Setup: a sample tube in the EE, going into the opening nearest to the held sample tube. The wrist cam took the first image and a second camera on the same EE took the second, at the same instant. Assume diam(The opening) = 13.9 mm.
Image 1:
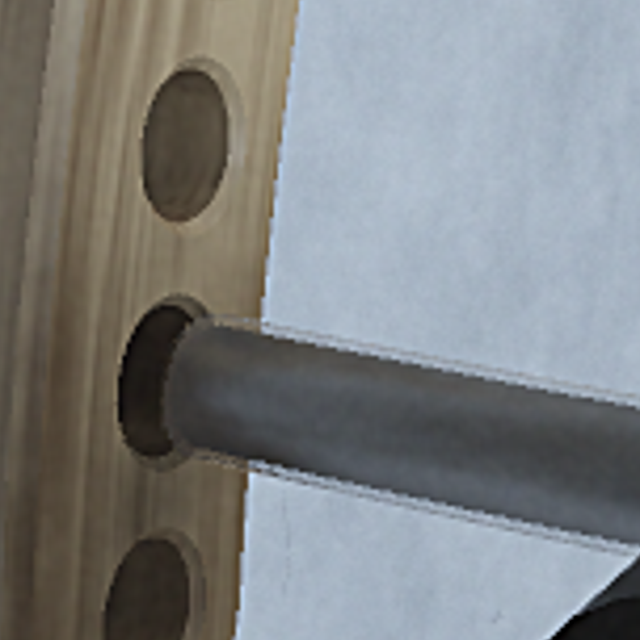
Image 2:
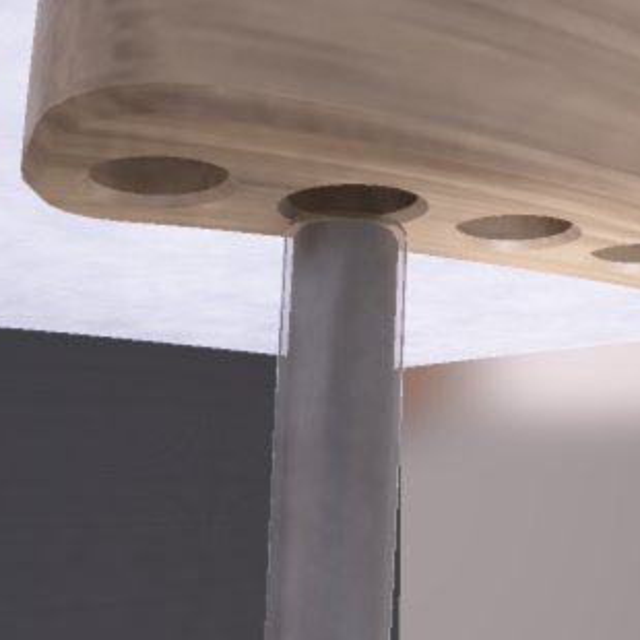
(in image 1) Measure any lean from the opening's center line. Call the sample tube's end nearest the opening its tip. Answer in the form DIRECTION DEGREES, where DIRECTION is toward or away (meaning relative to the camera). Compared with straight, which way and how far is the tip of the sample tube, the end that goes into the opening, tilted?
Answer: toward 2
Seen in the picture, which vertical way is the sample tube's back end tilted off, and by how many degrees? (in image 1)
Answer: Down, 2°
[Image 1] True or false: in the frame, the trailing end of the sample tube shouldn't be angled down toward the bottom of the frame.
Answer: True
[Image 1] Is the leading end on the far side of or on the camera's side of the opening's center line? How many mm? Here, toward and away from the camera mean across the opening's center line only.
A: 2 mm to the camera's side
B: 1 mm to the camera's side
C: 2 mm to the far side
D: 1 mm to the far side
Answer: C
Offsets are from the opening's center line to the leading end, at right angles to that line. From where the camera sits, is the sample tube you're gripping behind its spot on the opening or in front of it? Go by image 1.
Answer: Behind
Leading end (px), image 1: [196, 383]
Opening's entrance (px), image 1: [171, 383]
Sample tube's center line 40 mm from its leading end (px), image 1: [596, 468]
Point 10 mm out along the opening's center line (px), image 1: [261, 399]
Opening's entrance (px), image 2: [352, 208]
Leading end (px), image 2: [346, 225]
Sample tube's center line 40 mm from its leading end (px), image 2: [329, 599]
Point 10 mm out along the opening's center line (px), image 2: [353, 299]
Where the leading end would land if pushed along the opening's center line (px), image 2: [346, 212]
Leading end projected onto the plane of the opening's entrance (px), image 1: [183, 380]
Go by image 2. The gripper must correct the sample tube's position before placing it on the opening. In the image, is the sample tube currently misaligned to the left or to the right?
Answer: To the left
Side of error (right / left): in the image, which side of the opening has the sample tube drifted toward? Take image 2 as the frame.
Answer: Left
